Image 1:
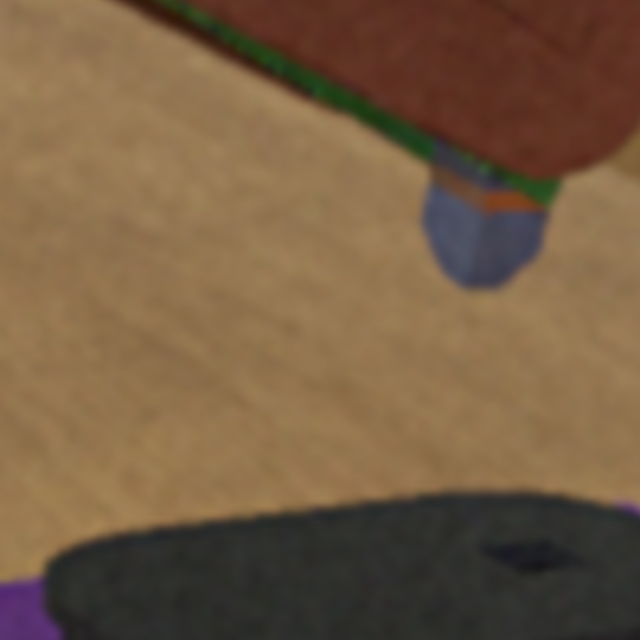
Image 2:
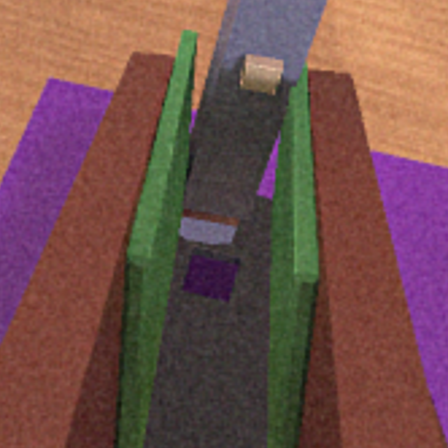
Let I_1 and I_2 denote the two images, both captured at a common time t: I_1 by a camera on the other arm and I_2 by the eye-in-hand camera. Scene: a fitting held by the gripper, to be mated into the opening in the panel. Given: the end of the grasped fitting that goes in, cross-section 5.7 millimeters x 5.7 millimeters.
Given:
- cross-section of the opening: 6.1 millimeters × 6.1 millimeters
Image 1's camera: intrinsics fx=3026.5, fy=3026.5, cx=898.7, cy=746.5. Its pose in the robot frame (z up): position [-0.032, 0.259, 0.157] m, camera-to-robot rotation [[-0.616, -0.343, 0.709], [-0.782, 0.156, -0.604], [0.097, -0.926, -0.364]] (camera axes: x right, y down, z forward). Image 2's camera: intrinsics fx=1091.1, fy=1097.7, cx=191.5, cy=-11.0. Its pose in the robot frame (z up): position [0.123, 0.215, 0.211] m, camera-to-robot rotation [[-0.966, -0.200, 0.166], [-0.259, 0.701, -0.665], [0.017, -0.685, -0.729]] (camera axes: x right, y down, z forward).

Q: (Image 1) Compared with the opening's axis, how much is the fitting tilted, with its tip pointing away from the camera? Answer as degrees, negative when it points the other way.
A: 4
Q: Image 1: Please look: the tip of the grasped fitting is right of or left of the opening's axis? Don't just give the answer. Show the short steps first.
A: Tip at (471, 284), opening at (535, 555)
Gap along the axis ≈ 19.4 mm
Pushed straight in, it lands at (458, 565)
Its miss has a component of 76.3 px left
Scale that way ≈ 14.75 px/mm
Offset = 76.3 / 14.75 = 5.2 mm
Answer: Left
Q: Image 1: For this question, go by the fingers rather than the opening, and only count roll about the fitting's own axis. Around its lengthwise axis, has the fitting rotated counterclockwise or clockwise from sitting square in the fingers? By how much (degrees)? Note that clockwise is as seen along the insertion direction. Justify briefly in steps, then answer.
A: Across its tip, its midline runs from (456, 284) to (486, 283)
Square in the fingers, that would run from (456, 284) to (486, 283)
So it's rolled about 0°
Answer: 0°
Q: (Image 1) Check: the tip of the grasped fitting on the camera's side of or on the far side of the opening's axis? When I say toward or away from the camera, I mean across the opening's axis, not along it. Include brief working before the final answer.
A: Image 1: tip at (471, 284), opening at (535, 555)
Image 2: tip at (200, 231), opening at (210, 273)
Let g be the gap along the axis, d the offset away from image 1's camera, and s the offset to the right in image 1
s ≈ -5.2 mm
In image 1 it looks 17.4 mm out along the axis: 0.95 g + 0.31 d = 17.4
In image 2 it looks -1.3 mm across the axis (right is positive): -0.73 d + 0.69 s = -1.3
Solving: g = 19.3 mm, d = -3.1 mm
Answer: Camera's side
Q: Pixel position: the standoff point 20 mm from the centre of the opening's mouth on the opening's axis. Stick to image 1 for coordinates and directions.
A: (551, 270)
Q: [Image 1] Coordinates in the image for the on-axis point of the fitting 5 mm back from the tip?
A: (486, 211)
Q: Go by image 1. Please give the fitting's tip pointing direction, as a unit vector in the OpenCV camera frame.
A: [-0.25, 0.88, 0.40]
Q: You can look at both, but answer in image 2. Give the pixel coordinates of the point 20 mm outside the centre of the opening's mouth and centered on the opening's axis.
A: (216, 181)
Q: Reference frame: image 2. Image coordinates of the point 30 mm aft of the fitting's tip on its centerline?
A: (262, 36)
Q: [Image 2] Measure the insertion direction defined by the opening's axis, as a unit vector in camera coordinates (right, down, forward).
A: [-0.02, 0.68, 0.73]
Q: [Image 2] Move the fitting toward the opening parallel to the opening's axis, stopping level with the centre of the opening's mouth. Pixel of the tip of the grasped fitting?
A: (196, 317)
